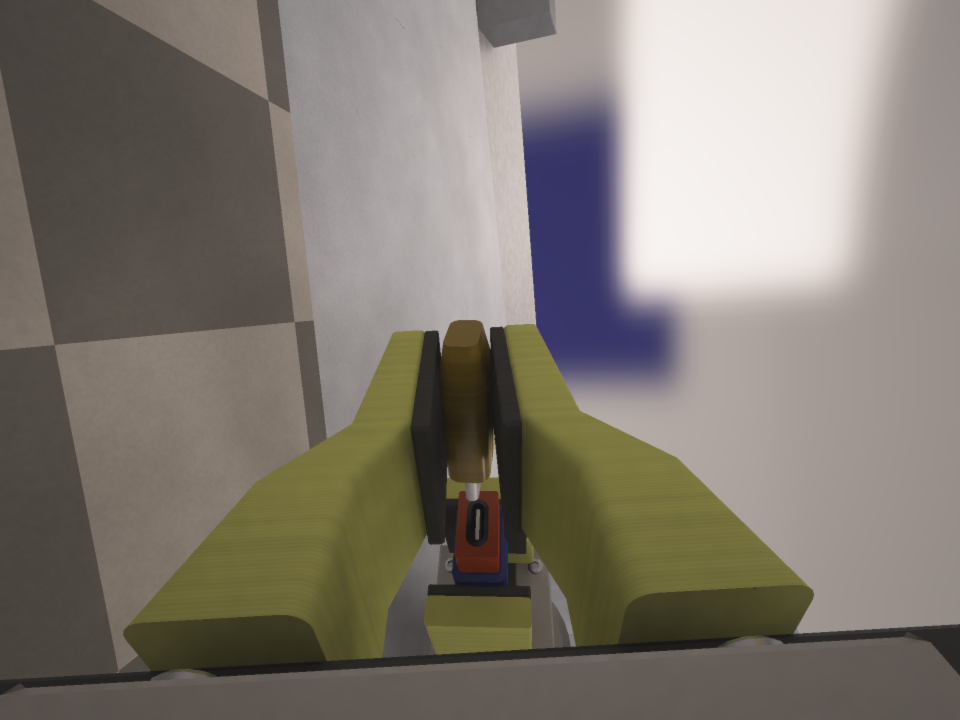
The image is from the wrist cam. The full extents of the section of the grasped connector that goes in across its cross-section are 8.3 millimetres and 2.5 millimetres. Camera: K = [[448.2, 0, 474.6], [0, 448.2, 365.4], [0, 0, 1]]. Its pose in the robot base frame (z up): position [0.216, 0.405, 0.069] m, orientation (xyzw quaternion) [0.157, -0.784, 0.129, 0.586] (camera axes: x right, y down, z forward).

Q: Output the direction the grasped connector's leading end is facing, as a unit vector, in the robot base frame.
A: [-0.80, 0.59, -0.11]
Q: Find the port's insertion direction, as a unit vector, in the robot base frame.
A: [-0.92, 0.37, -0.14]
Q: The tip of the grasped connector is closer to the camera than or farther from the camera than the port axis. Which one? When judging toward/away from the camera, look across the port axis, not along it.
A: Farther
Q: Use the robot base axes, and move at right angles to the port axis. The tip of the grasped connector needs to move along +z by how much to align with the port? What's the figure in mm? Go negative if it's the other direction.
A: 0.4
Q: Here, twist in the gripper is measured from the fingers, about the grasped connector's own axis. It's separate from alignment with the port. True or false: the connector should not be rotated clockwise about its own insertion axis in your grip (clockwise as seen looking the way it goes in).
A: True
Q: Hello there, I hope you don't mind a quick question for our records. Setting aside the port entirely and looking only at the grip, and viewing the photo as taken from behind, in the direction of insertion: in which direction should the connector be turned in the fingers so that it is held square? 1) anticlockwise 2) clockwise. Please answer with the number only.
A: 1
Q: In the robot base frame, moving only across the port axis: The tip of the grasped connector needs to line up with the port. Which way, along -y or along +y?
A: +y
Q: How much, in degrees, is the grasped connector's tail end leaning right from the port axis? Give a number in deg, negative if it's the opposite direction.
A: 3
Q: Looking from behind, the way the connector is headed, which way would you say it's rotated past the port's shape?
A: Clockwise.
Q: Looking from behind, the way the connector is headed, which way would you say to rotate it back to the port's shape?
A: Counterclockwise.
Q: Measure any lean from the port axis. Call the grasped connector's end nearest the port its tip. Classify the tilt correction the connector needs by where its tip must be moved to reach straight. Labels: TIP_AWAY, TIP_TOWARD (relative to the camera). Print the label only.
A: TIP_AWAY
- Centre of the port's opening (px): [477, 522]
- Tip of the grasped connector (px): [474, 485]
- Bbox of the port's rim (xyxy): [470, 503, 484, 542]
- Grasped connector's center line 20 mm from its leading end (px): [468, 404]
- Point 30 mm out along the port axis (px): [464, 436]
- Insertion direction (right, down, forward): [0.07, 0.71, 0.70]
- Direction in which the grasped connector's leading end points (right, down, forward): [0.05, 0.86, 0.51]
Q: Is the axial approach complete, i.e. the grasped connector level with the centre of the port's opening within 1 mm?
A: No
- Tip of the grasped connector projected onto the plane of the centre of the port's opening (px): [477, 509]
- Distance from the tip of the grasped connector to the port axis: 2.9 mm
